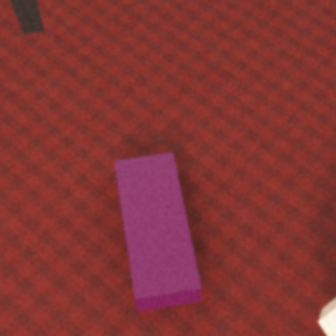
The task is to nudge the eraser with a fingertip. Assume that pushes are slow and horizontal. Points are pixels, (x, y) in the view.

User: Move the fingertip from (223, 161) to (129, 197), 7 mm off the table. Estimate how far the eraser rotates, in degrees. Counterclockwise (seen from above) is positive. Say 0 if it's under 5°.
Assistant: 34
